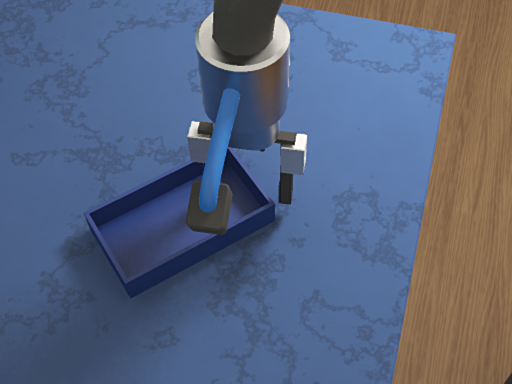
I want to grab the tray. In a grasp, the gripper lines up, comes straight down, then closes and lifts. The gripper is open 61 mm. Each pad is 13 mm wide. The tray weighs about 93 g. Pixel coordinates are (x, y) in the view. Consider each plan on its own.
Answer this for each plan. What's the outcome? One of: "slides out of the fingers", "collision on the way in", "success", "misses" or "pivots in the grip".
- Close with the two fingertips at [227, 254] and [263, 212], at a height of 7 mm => collision on the way in
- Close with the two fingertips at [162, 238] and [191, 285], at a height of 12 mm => success
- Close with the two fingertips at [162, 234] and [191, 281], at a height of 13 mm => success
